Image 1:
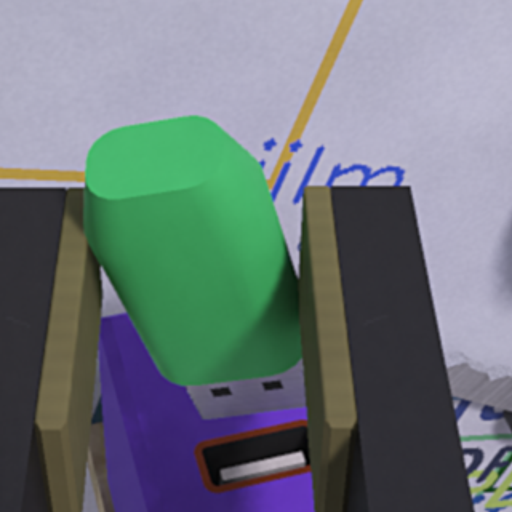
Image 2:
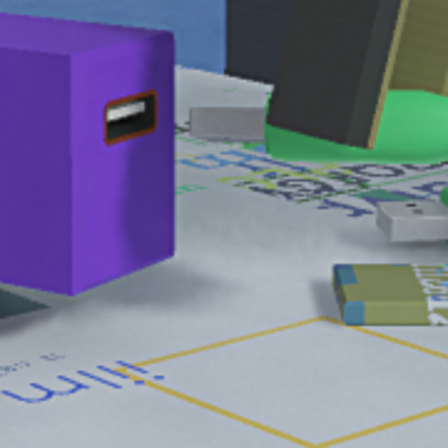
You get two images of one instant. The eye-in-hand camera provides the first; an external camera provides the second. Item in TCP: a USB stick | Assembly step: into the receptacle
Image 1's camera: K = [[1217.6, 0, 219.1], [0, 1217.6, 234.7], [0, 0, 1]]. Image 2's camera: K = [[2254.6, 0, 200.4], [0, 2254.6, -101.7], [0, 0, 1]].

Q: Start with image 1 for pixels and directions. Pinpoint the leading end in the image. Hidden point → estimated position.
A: [257, 395]
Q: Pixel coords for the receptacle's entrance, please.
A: [260, 455]
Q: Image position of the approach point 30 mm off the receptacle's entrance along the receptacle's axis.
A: [277, 282]
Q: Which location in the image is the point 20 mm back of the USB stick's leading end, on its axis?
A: [213, 294]
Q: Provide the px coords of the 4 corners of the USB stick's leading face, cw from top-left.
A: [201, 383], [312, 369], [315, 407], [202, 421]
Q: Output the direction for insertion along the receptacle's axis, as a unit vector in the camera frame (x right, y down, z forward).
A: [-0.03, 0.68, 0.73]
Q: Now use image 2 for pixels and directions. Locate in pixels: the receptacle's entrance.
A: [131, 117]
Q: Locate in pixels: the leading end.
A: [200, 125]
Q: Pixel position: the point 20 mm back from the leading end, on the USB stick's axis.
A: [329, 126]
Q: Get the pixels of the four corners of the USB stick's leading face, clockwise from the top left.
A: [189, 106], [212, 113], [211, 142], [188, 136]
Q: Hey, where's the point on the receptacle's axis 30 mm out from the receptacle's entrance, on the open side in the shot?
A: [299, 139]
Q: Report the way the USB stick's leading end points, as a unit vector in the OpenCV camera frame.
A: [-0.95, 0.02, 0.30]
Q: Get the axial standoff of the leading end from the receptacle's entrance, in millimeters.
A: 12.0
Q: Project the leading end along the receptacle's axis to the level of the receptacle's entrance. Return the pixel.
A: [135, 116]
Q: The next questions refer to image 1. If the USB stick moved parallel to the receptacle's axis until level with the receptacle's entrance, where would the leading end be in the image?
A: [252, 457]
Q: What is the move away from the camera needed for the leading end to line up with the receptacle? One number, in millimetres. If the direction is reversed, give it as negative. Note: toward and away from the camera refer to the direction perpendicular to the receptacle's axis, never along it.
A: 0.3
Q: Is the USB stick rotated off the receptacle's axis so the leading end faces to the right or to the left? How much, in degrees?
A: 14 deg right
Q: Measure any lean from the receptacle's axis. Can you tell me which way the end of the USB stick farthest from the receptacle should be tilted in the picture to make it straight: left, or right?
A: Right
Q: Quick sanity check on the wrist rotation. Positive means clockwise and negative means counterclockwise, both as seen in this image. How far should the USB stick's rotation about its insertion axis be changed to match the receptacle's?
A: -15°
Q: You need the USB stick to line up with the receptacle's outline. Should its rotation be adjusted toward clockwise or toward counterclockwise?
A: It should be adjusted toward counterclockwise.
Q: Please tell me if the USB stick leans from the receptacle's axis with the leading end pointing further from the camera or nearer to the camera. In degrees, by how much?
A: 9 deg further
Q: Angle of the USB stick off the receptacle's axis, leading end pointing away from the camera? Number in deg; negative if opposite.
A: 9
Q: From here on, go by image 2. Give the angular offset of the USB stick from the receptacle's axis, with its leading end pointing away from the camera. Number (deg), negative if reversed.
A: -15
